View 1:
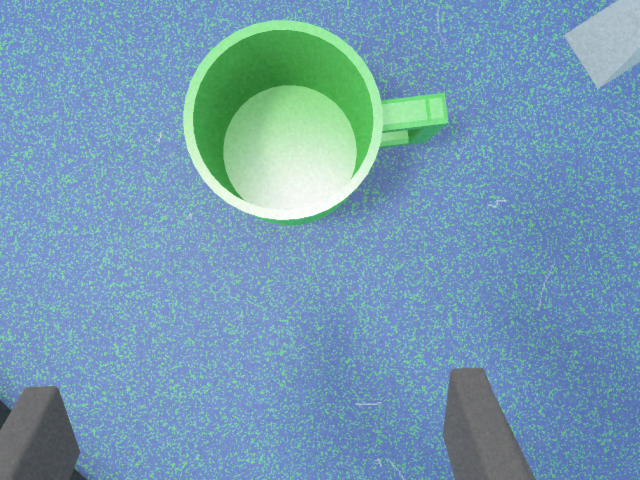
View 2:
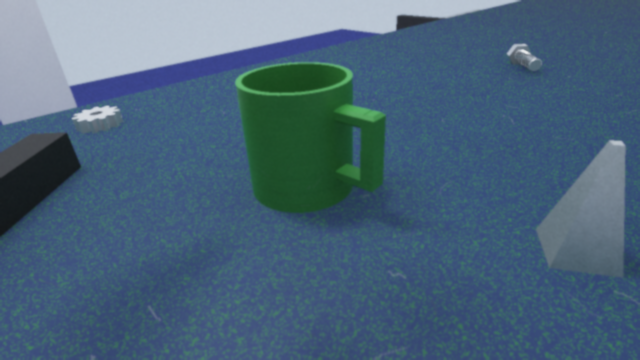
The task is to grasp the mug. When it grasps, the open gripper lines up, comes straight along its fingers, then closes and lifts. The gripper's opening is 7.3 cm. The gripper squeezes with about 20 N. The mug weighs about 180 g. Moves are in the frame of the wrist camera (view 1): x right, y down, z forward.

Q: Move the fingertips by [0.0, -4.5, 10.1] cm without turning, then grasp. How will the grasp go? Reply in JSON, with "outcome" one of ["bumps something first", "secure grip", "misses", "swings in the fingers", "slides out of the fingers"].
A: {"outcome": "slides out of the fingers"}

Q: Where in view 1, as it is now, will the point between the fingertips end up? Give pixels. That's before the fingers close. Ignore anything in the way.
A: [289, 207]

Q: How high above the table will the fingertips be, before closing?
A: 7.8 cm

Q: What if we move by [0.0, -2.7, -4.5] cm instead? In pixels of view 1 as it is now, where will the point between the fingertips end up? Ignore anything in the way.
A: [218, 299]

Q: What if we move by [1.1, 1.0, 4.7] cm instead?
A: [318, 397]
